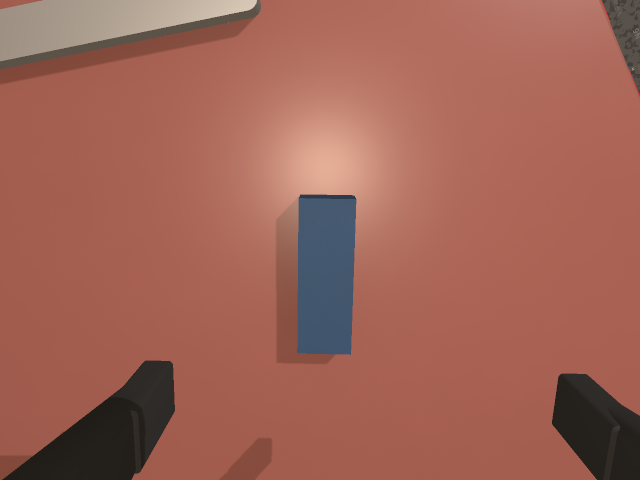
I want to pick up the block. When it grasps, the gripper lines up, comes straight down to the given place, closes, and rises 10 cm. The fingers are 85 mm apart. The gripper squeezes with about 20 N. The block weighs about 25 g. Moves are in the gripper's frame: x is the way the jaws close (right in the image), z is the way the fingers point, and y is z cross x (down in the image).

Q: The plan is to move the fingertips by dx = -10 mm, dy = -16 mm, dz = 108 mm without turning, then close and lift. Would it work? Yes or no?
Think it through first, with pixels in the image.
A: Open fingertips: [229, 230] and [419, 235]
Their height above the table: 9 mm
Way in: clear.
The fingers overlap it by 7 mm from their tips.
Width at the pads: 24 mm
Once gripped, the pads press on it head-on.
Weight: about 25 g
Center of mass: [325, 274], 19 mm horizontally from the middle of where it's gripped
The pads can hold that.
Answer: Yes

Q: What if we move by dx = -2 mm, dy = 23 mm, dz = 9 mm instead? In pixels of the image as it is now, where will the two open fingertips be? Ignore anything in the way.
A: [182, 449] and [518, 460]

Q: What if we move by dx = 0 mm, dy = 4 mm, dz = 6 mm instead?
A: [183, 389] and [539, 401]
